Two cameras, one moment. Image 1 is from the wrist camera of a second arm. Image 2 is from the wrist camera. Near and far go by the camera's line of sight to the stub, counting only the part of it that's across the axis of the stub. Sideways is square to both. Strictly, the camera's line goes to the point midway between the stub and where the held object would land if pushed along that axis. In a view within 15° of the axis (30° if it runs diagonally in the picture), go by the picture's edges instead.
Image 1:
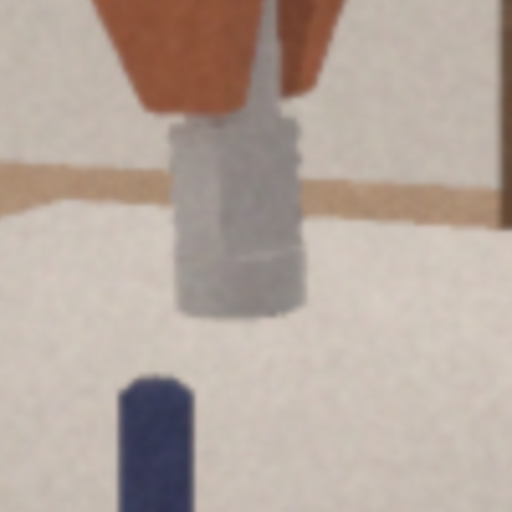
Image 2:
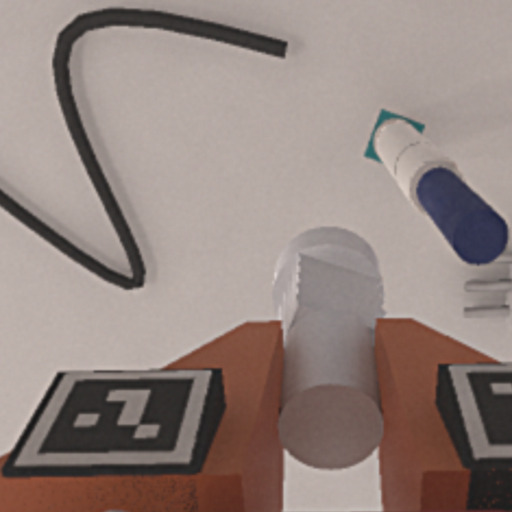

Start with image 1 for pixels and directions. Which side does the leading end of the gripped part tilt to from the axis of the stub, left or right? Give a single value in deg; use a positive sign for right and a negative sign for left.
3

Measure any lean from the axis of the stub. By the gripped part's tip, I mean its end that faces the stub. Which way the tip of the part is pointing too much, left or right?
It points too much to the right.

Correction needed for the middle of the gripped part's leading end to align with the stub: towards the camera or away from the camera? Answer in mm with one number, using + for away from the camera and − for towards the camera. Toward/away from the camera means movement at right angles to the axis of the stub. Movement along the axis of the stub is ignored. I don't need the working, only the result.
-30

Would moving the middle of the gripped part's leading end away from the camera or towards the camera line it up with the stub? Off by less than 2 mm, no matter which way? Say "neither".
towards

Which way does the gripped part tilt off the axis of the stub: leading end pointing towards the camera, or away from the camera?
towards

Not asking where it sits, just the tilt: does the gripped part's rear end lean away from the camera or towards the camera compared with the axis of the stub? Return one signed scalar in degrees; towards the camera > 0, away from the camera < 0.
-5
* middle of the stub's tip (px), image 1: (156, 384)
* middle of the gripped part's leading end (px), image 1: (241, 305)
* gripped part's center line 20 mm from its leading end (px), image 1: (235, 185)
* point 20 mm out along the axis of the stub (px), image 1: (156, 256)
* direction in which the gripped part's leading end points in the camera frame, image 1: [0.07, 0.96, 0.28]
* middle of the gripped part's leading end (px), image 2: (327, 276)
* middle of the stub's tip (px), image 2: (483, 240)
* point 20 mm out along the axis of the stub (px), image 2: (509, 270)
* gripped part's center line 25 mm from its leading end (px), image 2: (329, 334)
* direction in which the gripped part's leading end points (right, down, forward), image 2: [0.01, -0.55, 0.83]
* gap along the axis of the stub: 3 mm
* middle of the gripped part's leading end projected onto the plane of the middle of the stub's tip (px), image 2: (327, 272)
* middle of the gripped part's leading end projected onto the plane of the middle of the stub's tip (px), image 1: (241, 320)

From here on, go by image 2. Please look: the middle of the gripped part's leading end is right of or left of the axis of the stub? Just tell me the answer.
left

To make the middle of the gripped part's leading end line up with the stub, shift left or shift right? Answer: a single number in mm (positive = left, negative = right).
-31
